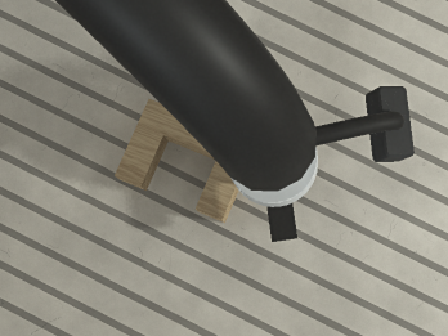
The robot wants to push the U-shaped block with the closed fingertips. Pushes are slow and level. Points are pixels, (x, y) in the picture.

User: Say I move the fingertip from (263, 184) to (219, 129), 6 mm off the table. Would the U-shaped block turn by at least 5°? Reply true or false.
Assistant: true
